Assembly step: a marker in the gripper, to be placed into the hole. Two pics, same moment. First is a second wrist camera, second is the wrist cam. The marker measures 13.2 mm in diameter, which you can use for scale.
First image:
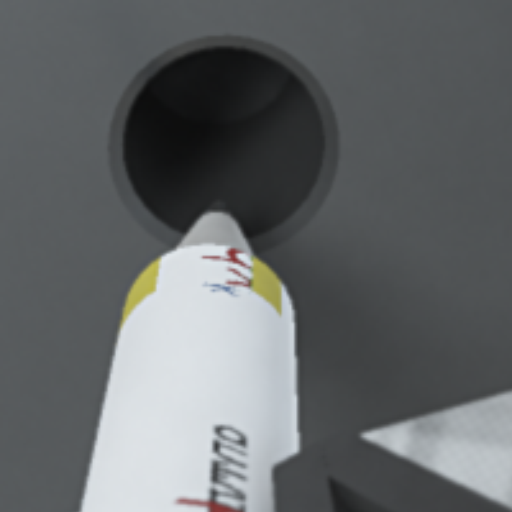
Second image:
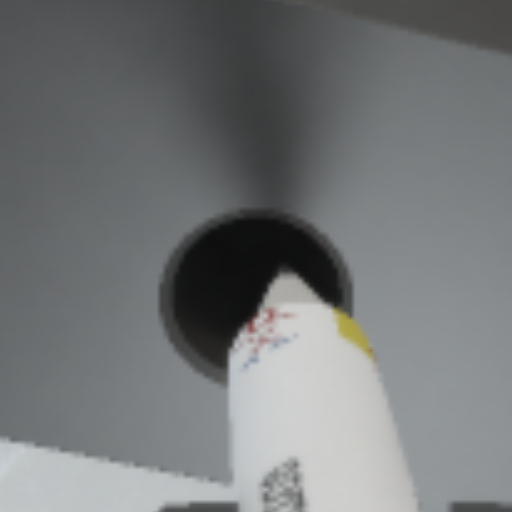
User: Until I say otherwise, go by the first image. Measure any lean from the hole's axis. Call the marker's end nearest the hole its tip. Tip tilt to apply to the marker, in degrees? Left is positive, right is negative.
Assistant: +3°

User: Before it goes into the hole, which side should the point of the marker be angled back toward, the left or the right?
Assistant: It should be angled back toward the left.

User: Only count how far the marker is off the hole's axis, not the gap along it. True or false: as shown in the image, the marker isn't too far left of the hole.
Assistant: False

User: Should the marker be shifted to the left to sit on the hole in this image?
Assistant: No

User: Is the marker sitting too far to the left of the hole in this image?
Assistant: Yes

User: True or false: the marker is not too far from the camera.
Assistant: False
